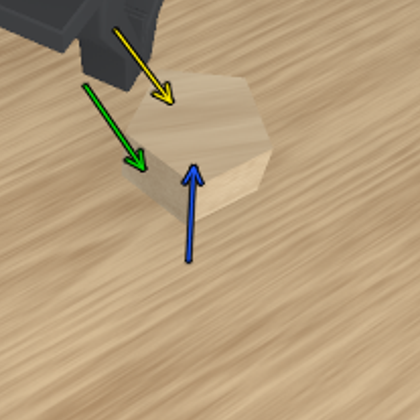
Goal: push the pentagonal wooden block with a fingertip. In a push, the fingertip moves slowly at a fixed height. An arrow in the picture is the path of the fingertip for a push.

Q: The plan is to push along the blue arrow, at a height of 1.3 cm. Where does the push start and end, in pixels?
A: From [188, 261] to [193, 167]

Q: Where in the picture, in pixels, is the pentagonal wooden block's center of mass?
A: [194, 143]

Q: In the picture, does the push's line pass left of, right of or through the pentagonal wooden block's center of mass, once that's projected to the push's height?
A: Through it

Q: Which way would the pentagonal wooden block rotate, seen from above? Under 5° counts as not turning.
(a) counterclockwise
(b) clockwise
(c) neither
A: c
